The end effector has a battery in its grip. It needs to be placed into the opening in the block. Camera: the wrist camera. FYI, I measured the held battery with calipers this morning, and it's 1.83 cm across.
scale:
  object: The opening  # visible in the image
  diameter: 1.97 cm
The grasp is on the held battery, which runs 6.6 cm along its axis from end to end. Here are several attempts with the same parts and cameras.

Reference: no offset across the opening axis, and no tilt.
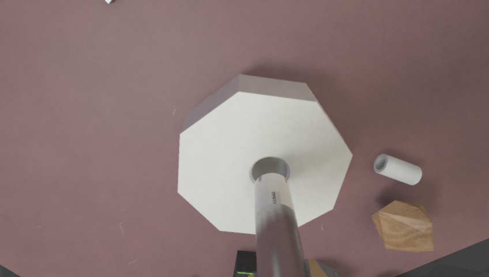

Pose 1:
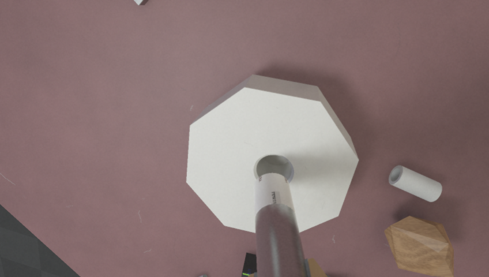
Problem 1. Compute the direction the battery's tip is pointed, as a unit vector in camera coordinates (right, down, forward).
[0.00, -0.48, 0.88]

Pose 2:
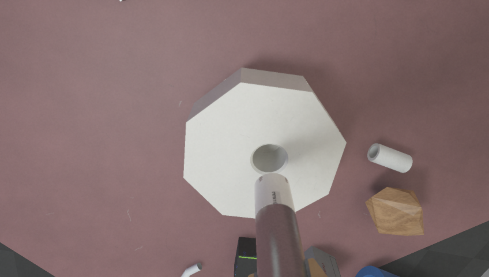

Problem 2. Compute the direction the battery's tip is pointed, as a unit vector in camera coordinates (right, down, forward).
[0.00, -0.48, 0.88]

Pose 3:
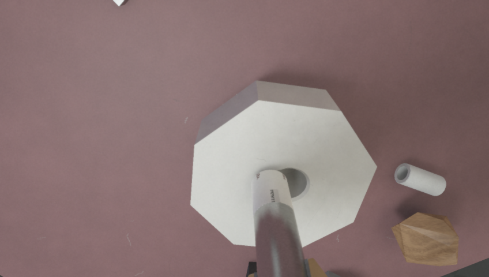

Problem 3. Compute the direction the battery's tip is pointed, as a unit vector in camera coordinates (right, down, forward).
[-0.02, -0.52, 0.85]

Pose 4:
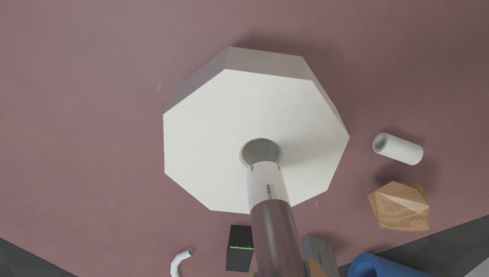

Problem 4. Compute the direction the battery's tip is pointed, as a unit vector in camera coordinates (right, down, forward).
[-0.09, -0.64, 0.76]

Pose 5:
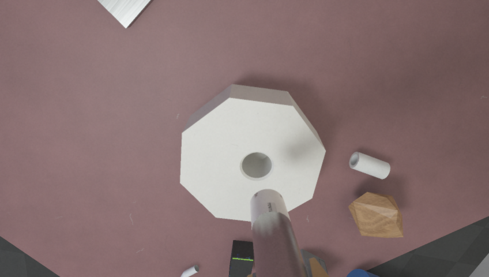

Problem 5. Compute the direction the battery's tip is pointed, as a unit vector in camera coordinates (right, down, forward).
[-0.03, -0.28, 0.96]

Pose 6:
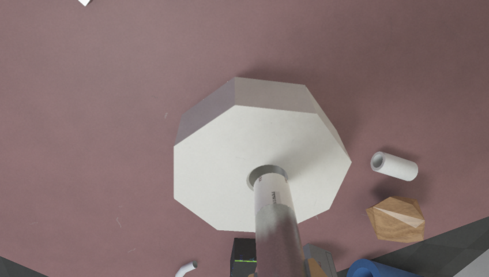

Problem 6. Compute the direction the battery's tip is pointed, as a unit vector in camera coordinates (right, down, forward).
[0.00, -0.48, 0.88]
